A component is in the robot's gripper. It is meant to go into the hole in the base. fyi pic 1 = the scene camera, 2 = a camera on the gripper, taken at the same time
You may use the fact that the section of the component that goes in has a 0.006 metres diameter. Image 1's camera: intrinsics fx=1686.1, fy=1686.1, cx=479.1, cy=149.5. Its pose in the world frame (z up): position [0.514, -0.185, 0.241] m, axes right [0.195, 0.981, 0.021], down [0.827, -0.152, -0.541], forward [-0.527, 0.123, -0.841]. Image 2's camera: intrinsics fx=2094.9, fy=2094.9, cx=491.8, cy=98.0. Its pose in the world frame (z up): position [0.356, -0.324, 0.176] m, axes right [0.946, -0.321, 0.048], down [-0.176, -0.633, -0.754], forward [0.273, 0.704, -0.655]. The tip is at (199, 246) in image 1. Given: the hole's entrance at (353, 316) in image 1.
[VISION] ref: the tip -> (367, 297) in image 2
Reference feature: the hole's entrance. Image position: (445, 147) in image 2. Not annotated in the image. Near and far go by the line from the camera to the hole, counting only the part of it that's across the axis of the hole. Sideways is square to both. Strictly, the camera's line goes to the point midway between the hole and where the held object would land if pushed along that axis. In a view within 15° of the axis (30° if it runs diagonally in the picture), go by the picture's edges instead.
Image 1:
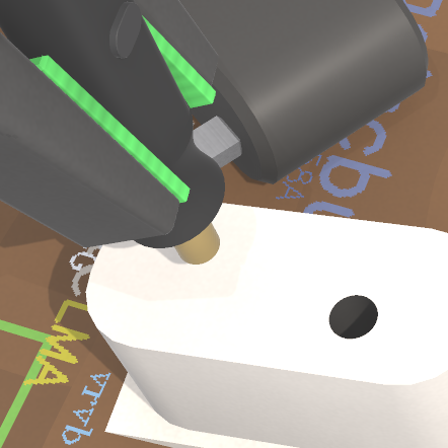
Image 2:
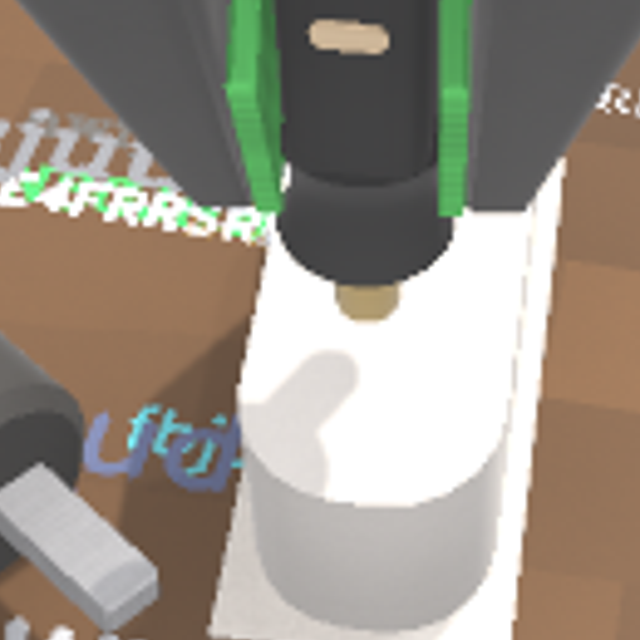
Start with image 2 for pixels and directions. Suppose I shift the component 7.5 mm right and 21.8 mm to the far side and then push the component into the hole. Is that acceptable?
Yes. It's already straight, so go ahead.
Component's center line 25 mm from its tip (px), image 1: (142, 144)
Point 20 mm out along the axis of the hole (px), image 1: (319, 240)
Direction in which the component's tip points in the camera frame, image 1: [0.16, 0.57, 0.81]
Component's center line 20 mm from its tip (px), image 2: (364, 167)
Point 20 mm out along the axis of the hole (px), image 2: (447, 17)
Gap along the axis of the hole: 5.9 mm
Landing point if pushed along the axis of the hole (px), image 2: (368, 331)
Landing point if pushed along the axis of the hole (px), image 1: (211, 268)
